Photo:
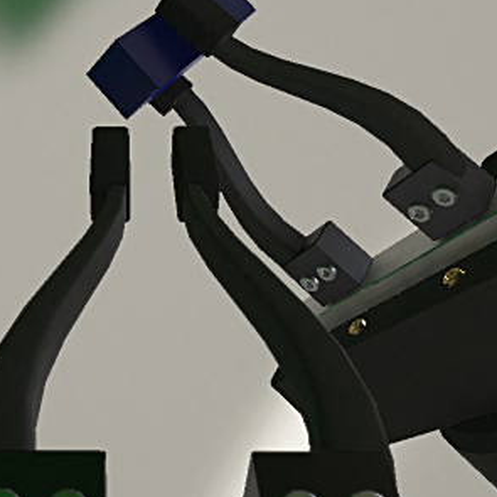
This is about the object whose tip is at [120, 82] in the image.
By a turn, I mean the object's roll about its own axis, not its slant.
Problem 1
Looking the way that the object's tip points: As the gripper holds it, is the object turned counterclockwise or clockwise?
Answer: counterclockwise
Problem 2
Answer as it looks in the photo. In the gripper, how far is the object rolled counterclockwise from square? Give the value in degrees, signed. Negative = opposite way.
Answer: -8
